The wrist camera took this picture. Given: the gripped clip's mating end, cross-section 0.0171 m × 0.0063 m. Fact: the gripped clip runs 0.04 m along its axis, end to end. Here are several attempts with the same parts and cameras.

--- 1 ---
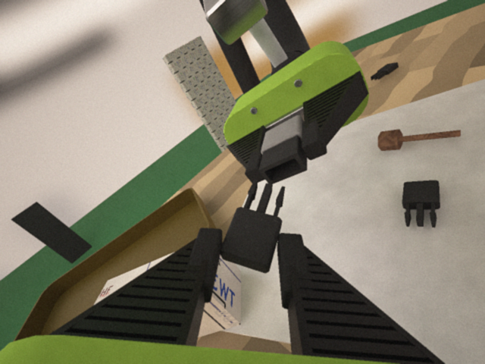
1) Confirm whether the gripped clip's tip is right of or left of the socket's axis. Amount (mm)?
Left, 5.2 mm

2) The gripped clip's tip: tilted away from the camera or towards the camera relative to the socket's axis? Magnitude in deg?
Towards, 13°

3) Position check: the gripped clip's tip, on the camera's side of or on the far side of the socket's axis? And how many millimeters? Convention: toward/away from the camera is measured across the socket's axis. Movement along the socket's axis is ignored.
Far side, 3.5 mm

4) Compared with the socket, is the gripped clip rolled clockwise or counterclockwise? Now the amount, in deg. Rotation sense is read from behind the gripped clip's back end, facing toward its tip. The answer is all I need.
Clockwise, 36°

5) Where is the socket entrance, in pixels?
[282, 170]

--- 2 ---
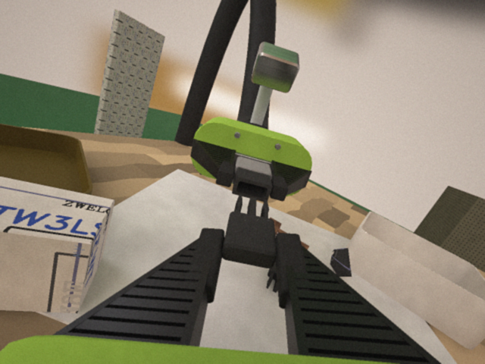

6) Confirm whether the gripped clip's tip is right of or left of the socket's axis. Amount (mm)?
Left, 0.1 mm

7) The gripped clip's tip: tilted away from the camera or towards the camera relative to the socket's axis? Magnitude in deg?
Towards, 6°

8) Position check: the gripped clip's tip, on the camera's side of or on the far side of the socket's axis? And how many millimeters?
Camera's side, 0.1 mm

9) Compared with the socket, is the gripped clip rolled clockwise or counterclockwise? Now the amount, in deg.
Counterclockwise, 3°

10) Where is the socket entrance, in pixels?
[252, 189]

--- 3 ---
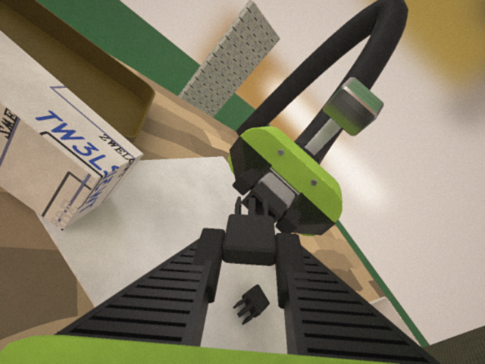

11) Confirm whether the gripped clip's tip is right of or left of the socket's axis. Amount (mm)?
Left, 2.6 mm

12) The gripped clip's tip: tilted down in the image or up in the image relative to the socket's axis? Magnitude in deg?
Up, 13°

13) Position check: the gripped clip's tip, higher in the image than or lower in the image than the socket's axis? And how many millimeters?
Higher, 6.7 mm

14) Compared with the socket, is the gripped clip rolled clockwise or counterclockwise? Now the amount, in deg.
Counterclockwise, 35°

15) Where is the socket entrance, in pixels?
[260, 209]

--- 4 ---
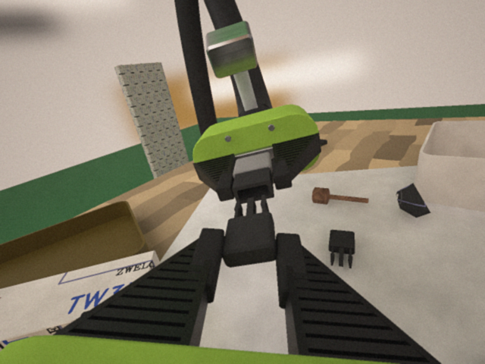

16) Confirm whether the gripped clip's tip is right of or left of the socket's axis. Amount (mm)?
Left, 0.4 mm

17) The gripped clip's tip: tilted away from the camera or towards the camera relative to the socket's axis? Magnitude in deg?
0°

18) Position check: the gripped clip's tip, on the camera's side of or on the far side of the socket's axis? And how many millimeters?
Camera's side, 0.3 mm

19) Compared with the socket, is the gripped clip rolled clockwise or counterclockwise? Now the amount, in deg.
0°

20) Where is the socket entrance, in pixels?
[253, 192]

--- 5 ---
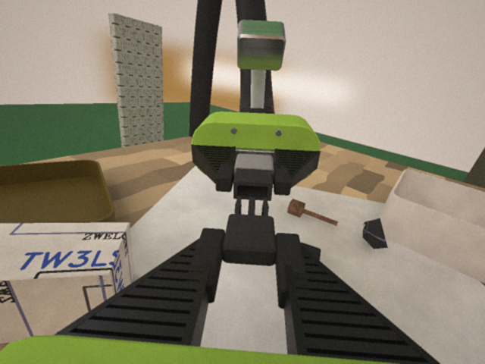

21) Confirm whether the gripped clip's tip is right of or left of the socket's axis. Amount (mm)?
0.0 mm

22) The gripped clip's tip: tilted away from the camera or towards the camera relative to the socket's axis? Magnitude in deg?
0°

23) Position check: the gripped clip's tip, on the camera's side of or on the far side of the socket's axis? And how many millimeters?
0.0 mm

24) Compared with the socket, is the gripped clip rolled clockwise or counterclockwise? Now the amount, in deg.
0°

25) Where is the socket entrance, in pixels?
[252, 191]

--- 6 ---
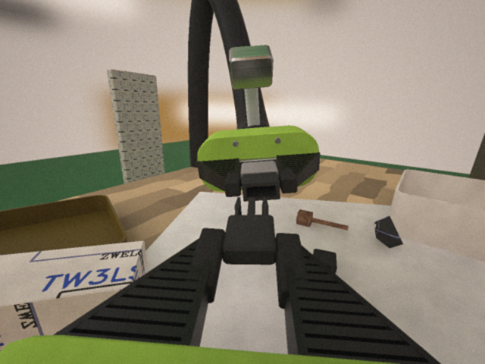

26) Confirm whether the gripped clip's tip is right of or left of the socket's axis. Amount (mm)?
Left, 5.6 mm

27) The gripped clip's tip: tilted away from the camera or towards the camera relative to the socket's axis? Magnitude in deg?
Towards, 7°

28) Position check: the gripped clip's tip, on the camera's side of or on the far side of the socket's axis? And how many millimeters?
Camera's side, 1.3 mm

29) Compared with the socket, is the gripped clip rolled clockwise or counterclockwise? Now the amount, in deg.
Clockwise, 2°

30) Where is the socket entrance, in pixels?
[261, 191]

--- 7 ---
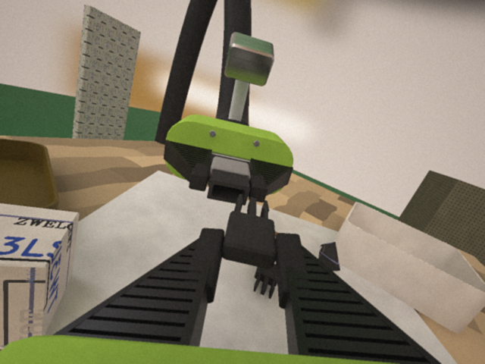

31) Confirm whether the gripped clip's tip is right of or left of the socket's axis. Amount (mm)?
Right, 12.6 mm

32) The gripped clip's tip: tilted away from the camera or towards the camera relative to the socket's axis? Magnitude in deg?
Towards, 5°

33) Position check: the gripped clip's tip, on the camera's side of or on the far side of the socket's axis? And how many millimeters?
Far side, 2.7 mm

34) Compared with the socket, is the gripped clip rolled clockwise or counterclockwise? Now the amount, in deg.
Clockwise, 1°

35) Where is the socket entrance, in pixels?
[228, 193]

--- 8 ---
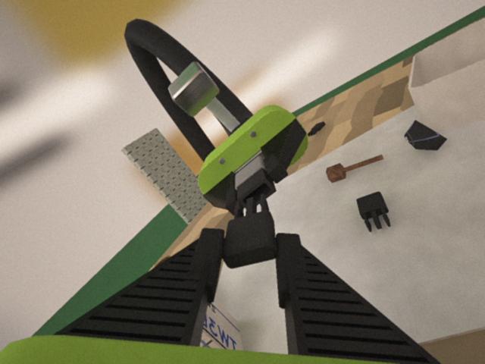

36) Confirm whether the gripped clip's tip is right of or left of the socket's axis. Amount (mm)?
Left, 3.1 mm

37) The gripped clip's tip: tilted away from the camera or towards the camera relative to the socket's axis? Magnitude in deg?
Towards, 4°

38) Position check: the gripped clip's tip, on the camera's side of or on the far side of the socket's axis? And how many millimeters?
Camera's side, 5.0 mm

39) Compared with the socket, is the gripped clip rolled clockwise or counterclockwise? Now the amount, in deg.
Clockwise, 19°

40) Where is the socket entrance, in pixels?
[256, 195]
